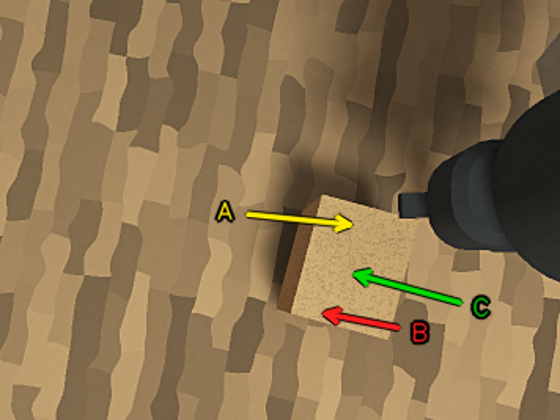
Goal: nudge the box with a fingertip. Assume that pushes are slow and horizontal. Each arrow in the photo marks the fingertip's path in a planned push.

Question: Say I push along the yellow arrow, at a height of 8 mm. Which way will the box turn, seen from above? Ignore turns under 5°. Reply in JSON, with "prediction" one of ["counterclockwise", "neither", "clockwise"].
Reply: {"prediction": "clockwise"}
